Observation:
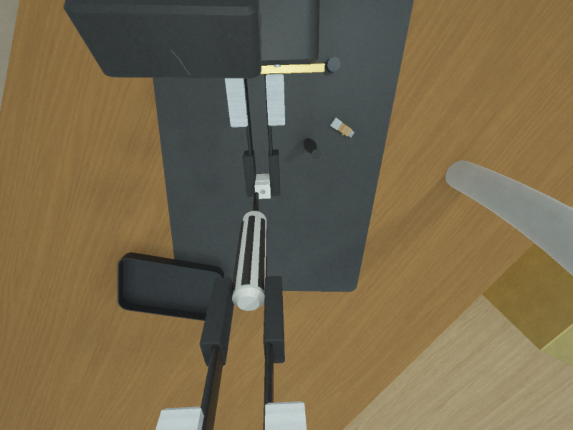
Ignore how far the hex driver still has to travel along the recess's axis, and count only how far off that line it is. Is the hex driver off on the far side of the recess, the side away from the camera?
Yes

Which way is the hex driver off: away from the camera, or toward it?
away

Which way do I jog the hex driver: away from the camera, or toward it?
toward

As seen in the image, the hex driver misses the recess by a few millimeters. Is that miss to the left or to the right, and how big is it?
To the left, 5.0 mm

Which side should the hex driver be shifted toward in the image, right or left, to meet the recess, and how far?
Right, 5.0 mm
